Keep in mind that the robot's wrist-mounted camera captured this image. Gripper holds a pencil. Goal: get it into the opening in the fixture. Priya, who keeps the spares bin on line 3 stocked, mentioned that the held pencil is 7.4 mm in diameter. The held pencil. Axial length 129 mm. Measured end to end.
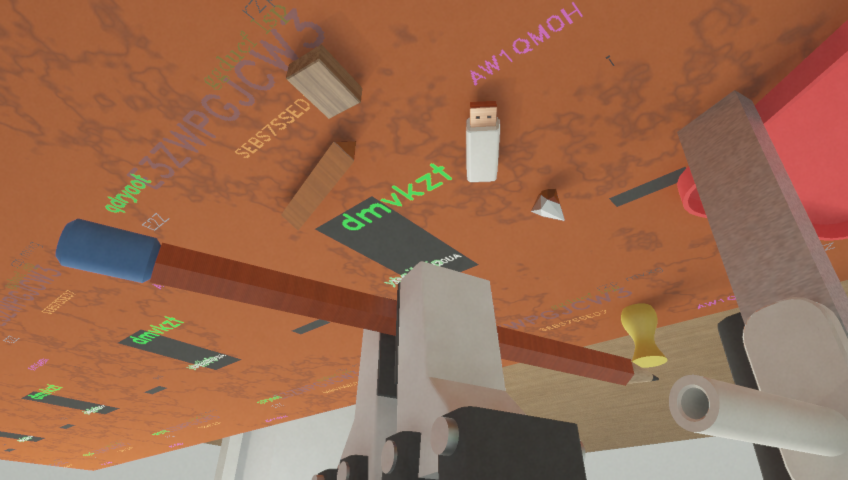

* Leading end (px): [657, 378]
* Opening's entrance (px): [692, 402]
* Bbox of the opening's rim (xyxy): [679, 387, 707, 418]
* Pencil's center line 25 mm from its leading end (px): [583, 361]
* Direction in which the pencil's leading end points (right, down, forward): [0.87, 0.27, 0.40]
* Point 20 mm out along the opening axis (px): [639, 391]
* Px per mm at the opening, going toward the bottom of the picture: 3.9
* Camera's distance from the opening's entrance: 15.7 cm
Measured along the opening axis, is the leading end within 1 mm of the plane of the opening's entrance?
No
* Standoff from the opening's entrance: 14.2 mm
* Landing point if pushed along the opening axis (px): [695, 387]
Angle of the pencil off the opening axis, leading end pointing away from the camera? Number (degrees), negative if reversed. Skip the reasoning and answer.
0
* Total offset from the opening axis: 4.0 mm
